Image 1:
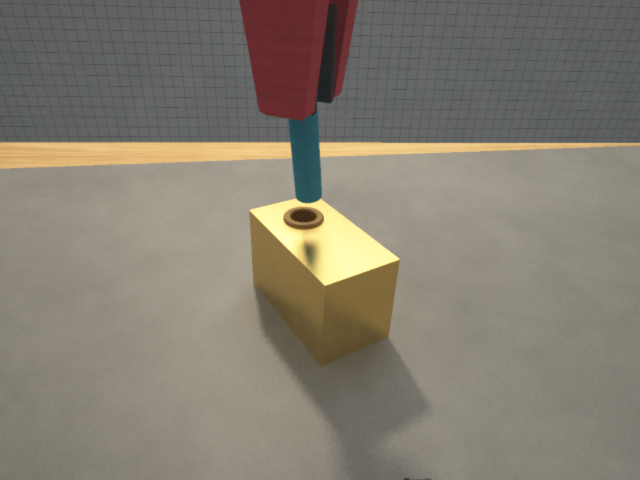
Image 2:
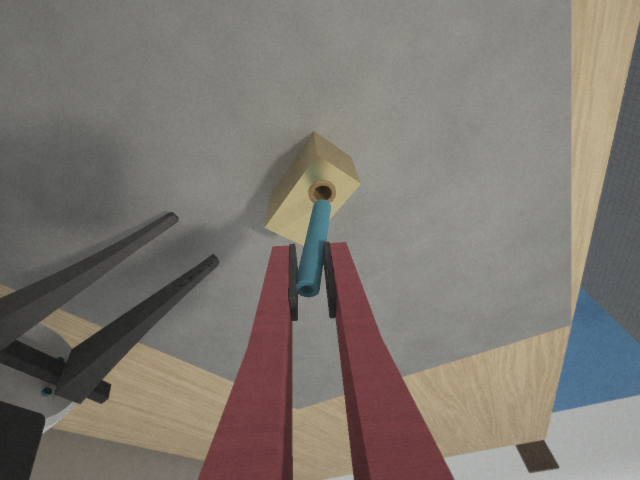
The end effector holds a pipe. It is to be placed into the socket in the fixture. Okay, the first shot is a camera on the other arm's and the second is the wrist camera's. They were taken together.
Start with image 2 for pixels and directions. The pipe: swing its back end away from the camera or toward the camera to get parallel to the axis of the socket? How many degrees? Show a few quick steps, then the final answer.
Tip at (322, 207)
50 mm back along its center line: (307, 286)
If it were straight, that would be at (332, 288)
The difference has a component of 2.9 px toward the camera
At about 1.85 px/mm, that's 2.9 / 1.85 = 1.6 mm
Its back end leans asin(1.6 / 50) = 2° that way, so its tip points away from the camera
So: 2° away

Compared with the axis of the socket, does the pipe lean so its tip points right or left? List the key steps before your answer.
Tip at (322, 207)
50 mm back along its center line: (307, 286)
If it were straight, that would be at (332, 288)
The difference has a component of 25.1 px left
At about 2.88 px/mm, that's 25.1 / 2.88 = 8.7 mm
Its back end leans asin(8.7 / 50) = 10° that way, so its tip points right
So: right

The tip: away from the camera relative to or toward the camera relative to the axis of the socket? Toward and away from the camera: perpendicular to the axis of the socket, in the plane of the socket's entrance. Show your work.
Image 2: tip at (322, 207), socket at (322, 194)
Image 1: tip at (308, 195), socket at (303, 215)
Let g be the gap along the axis, d the offset away from image 2's camera, and s the offset to the right in image 2
s ≈ -1.1 mm
In image 2 it looks 6.2 mm out along the axis: 0.52 g + 0.85 d + 0.01 s = 6.2
In image 1 it looks 6.6 mm out along the axis: 0.88 g - 0.14 d + 0.46 s = 6.6
Solving: g = 8.4 mm, d = 2.2 mm
So: away
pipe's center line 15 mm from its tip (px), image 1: (305, 156)
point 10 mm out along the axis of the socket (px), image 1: (304, 189)
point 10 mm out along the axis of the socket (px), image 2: (324, 205)
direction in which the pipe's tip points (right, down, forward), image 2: [0.11, -0.64, 0.76]
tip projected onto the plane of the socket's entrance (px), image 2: (320, 197)
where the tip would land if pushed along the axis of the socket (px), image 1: (308, 217)
